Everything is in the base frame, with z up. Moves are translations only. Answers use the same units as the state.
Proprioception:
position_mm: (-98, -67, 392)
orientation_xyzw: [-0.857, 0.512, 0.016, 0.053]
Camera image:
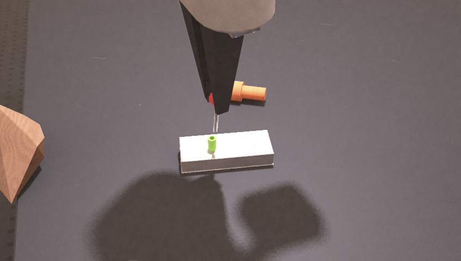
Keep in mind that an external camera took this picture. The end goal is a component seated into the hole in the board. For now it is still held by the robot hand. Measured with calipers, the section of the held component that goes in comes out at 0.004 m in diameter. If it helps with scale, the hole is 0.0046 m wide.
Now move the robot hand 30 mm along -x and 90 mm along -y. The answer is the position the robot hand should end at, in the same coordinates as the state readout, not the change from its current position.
(-128, -157, 392)
